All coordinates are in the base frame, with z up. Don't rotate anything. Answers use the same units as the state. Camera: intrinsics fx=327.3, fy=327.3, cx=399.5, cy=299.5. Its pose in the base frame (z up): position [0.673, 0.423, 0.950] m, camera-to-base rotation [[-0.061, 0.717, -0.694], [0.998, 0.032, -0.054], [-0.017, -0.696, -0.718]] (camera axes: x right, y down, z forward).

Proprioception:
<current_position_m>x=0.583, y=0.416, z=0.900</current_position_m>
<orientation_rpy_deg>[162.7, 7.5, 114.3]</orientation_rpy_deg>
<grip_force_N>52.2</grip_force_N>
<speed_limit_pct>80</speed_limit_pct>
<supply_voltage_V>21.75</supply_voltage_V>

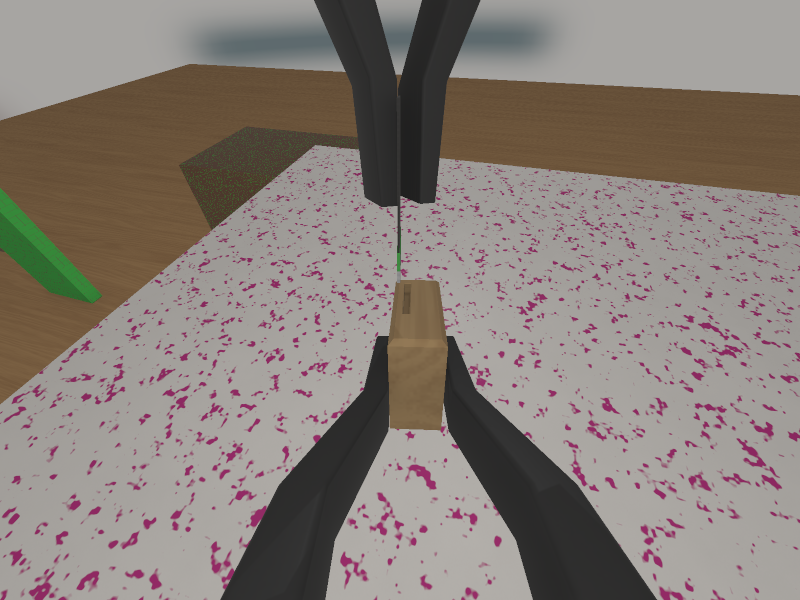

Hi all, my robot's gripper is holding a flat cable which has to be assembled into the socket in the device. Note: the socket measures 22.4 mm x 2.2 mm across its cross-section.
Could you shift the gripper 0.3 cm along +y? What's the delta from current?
x=0.000, y=0.003, z=0.000
